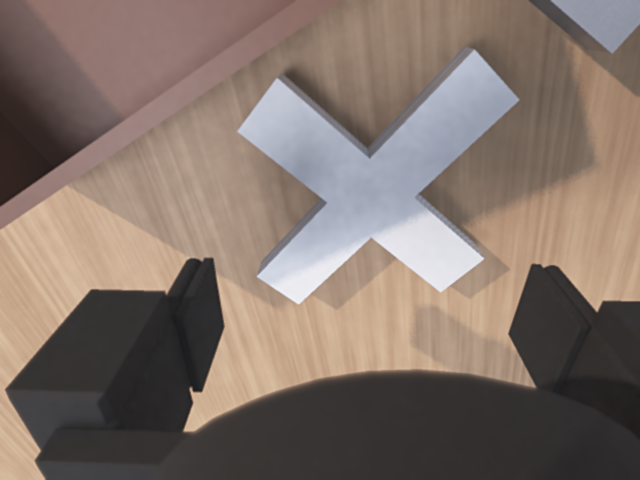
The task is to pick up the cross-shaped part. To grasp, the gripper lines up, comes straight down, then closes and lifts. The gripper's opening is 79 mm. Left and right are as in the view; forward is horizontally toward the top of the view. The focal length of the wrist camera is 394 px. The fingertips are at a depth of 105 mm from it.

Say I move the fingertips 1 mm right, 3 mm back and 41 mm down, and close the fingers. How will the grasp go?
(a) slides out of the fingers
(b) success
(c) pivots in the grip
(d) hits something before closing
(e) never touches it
d

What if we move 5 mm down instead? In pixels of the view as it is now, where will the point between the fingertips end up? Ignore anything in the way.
(366, 286)

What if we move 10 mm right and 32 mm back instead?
(394, 379)

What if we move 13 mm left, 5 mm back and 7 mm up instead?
(317, 327)
